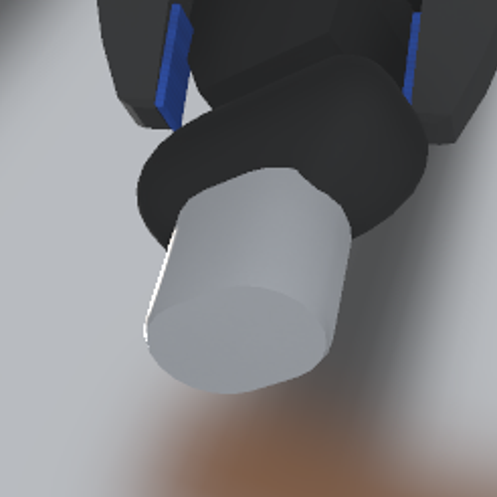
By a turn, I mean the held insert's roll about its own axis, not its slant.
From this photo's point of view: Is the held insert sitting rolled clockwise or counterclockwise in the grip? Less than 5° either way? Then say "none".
counterclockwise
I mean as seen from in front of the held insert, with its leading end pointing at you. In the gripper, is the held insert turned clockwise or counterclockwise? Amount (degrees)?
counterclockwise, 27.6°
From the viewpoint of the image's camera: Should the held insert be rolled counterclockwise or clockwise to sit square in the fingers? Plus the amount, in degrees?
clockwise, 27.6°
